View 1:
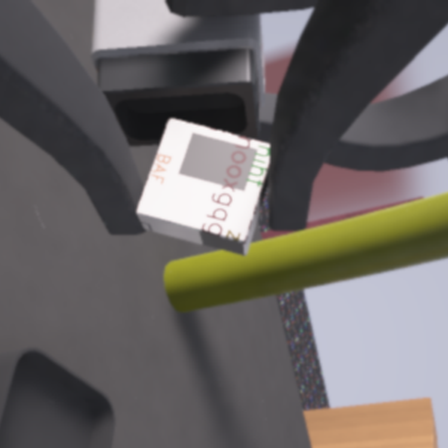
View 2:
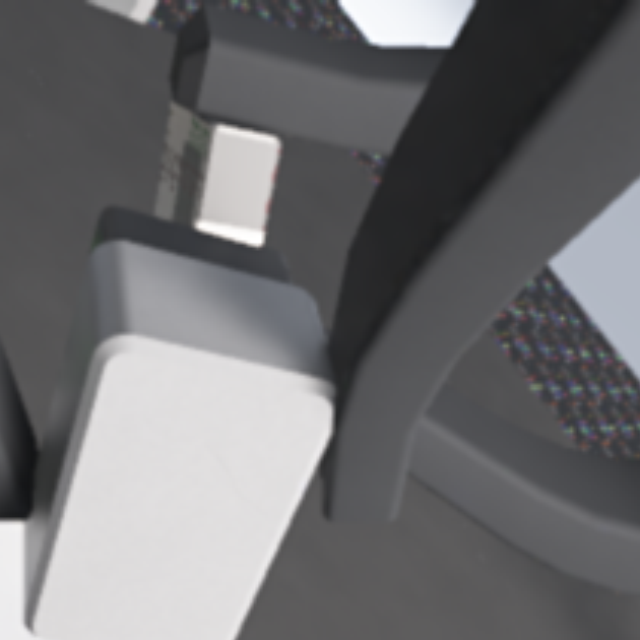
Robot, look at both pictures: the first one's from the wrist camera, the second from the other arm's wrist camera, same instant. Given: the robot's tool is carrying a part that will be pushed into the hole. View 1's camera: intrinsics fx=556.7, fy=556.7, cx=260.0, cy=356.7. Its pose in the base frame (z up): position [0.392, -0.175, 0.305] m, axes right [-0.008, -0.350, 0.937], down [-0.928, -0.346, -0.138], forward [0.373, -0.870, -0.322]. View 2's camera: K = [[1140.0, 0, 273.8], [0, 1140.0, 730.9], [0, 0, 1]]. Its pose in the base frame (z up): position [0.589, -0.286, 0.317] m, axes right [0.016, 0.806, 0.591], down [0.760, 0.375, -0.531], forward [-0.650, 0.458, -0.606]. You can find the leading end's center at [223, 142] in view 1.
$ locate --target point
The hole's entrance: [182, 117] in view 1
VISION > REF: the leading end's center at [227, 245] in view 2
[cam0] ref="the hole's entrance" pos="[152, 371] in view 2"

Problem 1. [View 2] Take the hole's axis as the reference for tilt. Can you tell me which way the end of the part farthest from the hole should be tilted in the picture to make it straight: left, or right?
Right
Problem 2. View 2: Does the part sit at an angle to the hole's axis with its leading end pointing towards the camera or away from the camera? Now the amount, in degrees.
Towards, 15°
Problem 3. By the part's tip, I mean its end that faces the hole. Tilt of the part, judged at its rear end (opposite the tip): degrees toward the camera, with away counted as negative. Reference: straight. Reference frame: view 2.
-15°
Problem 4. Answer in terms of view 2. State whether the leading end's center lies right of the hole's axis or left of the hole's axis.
Right
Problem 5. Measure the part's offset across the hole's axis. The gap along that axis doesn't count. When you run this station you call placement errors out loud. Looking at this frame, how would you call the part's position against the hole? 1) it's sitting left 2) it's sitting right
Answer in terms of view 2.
2
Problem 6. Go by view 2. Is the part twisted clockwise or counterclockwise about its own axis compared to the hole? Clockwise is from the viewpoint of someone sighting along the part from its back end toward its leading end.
Clockwise
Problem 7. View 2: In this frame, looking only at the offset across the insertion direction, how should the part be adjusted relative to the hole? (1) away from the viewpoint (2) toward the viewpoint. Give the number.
1
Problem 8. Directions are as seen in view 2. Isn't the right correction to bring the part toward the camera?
No
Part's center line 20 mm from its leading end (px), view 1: [193, 232]
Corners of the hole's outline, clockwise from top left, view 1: [109, 100], [243, 91], [249, 133], [129, 141]
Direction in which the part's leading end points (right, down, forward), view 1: [0.28, -0.94, 0.18]
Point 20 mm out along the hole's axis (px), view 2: [140, 266]
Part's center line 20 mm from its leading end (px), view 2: [187, 205]
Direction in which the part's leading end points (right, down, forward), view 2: [0.27, 0.57, -0.78]
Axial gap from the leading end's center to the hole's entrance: 11.1 mm
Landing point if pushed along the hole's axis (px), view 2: [239, 304]
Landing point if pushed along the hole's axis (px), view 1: [222, 94]
